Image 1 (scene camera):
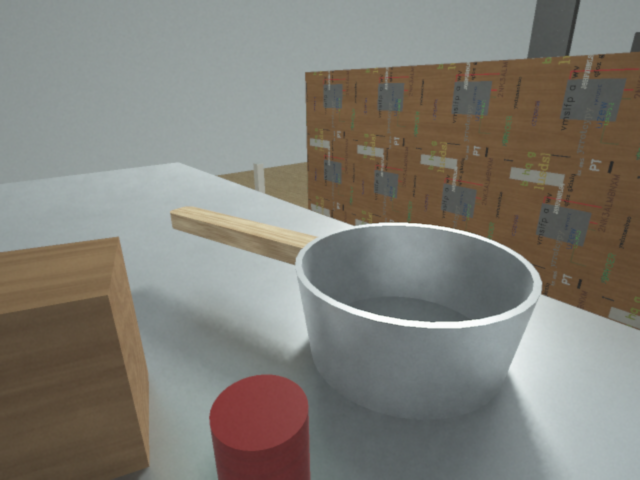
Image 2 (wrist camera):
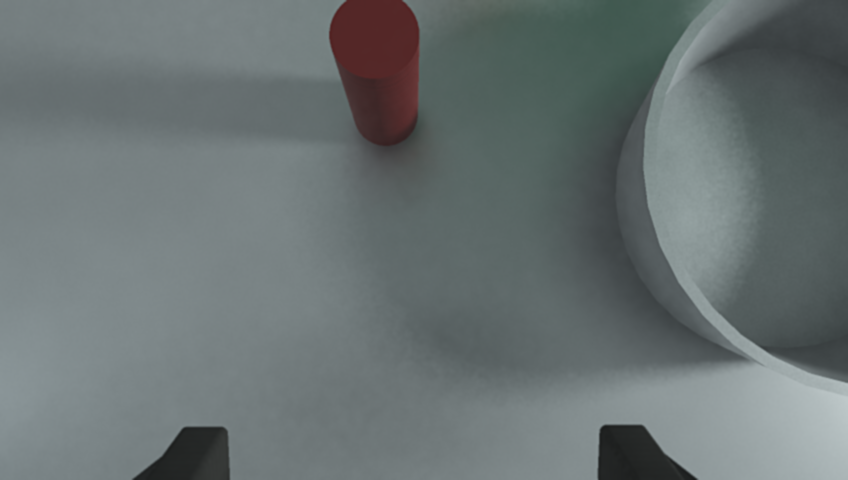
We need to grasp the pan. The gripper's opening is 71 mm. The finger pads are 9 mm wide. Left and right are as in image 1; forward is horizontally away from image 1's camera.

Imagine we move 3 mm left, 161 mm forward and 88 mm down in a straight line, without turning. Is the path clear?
No
